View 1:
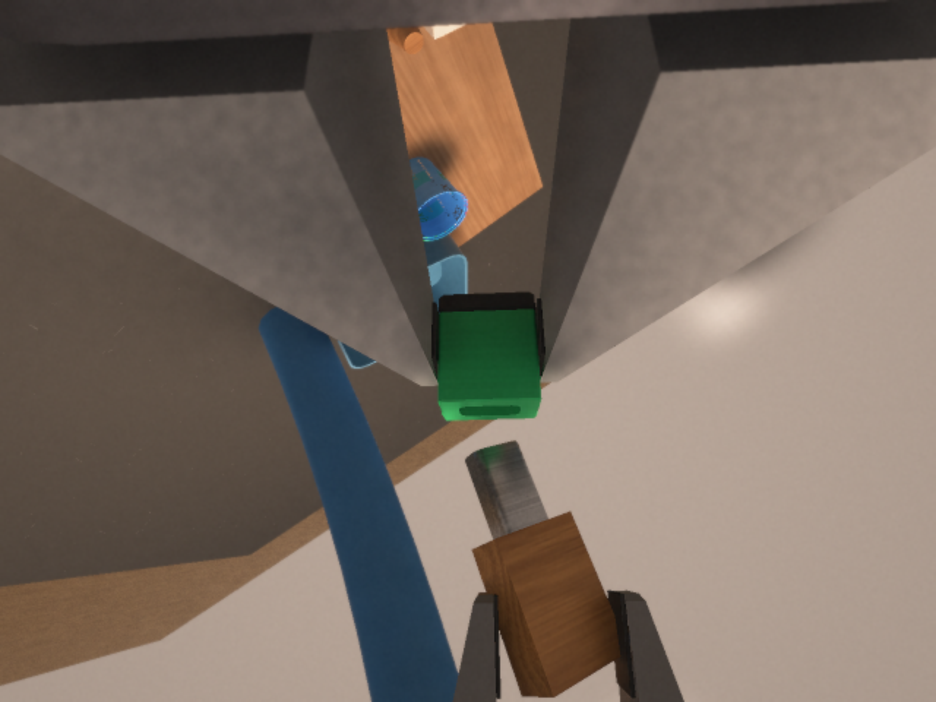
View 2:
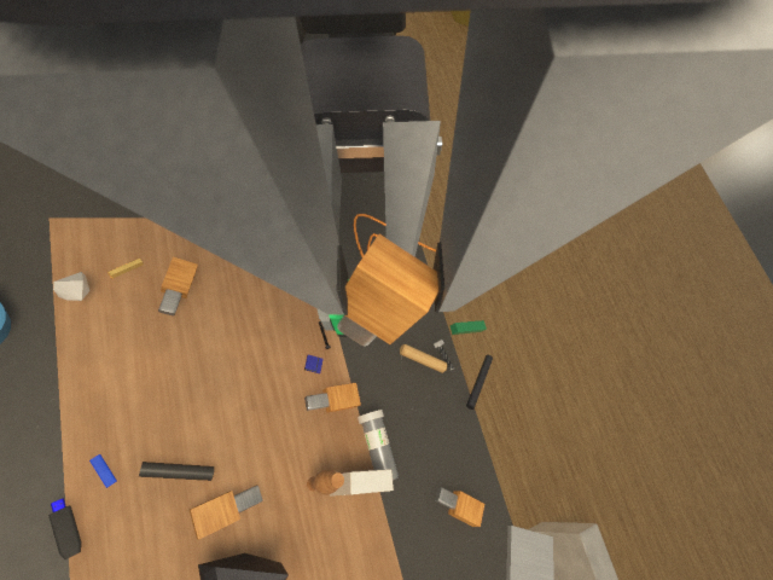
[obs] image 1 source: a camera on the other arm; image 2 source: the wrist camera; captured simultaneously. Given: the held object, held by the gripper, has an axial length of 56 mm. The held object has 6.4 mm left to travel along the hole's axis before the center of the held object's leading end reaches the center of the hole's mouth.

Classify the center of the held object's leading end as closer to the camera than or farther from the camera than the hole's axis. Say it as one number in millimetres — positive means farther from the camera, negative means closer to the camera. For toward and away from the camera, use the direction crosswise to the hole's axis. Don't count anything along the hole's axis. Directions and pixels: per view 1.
+17
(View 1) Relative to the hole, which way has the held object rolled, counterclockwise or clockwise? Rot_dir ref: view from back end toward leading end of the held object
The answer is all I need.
clockwise
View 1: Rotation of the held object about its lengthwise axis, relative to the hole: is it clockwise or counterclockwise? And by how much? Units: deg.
30° clockwise
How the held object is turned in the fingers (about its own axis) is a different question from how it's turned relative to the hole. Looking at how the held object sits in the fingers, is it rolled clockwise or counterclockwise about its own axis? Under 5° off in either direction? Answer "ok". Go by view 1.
clockwise
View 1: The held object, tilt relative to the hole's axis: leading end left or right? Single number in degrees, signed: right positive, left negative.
-19
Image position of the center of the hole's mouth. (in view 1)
(489, 410)
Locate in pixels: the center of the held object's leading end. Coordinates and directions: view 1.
(490, 449)
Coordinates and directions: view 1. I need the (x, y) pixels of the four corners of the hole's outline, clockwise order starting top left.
(458, 406), (521, 405), (519, 414), (460, 416)
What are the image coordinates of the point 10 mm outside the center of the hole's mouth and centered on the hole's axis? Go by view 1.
(491, 451)
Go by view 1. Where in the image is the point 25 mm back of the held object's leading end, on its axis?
(525, 540)
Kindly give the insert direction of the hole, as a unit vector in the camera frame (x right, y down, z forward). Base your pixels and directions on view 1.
[-0.01, -0.93, 0.37]
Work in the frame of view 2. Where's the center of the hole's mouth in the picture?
(357, 297)
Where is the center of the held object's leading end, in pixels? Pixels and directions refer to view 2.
(355, 330)
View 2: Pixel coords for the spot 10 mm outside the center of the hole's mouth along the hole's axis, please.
(355, 288)
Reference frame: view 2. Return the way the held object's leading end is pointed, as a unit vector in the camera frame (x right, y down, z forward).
[-0.31, 0.38, 0.87]
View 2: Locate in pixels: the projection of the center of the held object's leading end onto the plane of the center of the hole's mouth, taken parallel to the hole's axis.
(356, 334)
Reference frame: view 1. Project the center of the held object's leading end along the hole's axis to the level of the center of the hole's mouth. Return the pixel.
(490, 426)
